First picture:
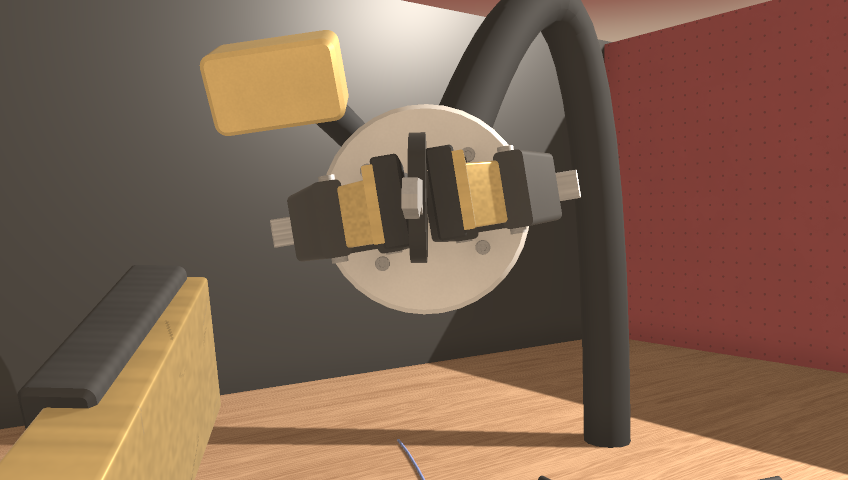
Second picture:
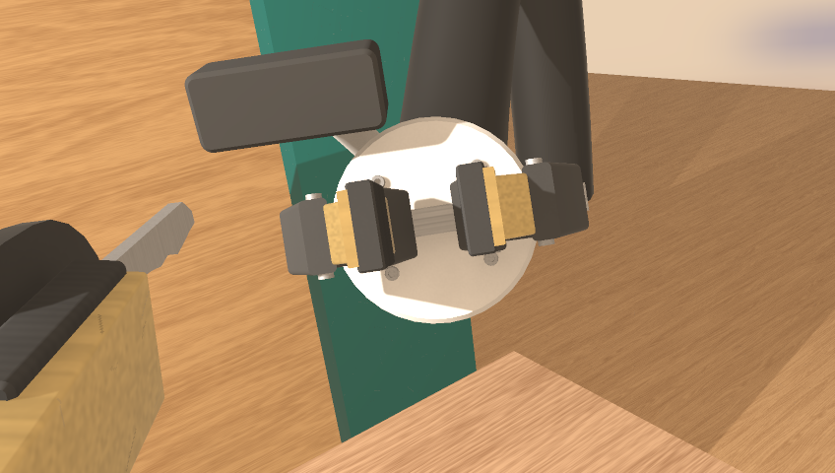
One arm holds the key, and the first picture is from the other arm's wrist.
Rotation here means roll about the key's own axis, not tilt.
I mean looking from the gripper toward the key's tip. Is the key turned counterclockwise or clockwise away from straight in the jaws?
counterclockwise
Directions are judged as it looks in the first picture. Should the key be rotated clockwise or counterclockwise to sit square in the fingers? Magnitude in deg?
9° counterclockwise
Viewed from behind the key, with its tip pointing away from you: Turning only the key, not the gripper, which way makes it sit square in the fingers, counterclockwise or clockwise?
clockwise
